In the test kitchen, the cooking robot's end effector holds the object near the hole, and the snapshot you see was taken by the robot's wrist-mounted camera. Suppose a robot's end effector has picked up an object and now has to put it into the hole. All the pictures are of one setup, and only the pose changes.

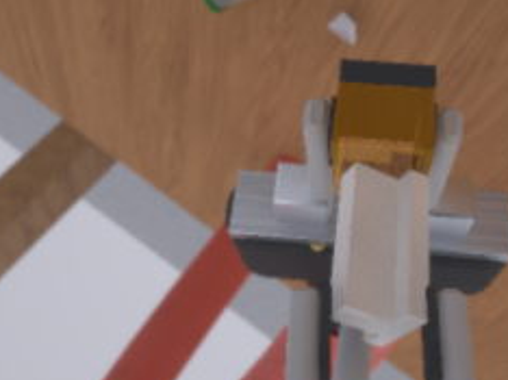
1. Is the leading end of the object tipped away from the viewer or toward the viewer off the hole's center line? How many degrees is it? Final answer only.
6° away
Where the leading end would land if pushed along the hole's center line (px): x=379, y=174
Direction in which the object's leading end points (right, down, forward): [0.09, -0.81, 0.58]

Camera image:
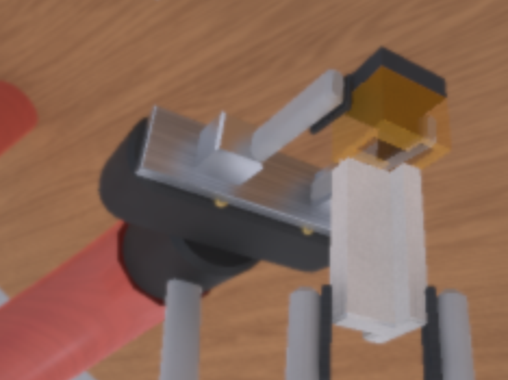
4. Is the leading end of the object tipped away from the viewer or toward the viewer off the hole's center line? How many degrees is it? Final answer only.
0°
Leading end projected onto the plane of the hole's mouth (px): x=369, y=118
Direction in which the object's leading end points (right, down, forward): [0.02, -0.86, 0.50]

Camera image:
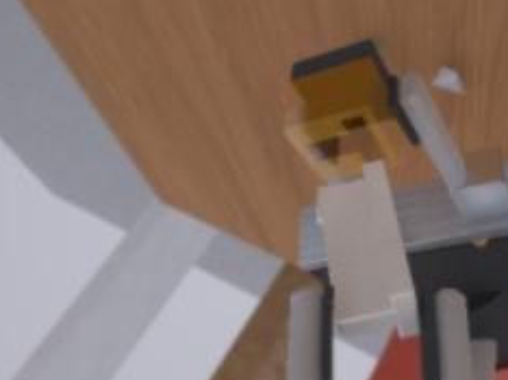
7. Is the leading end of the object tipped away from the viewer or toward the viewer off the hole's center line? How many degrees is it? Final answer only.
6° away
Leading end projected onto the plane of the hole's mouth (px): x=356, y=150
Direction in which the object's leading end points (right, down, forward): [-0.11, -0.73, 0.67]
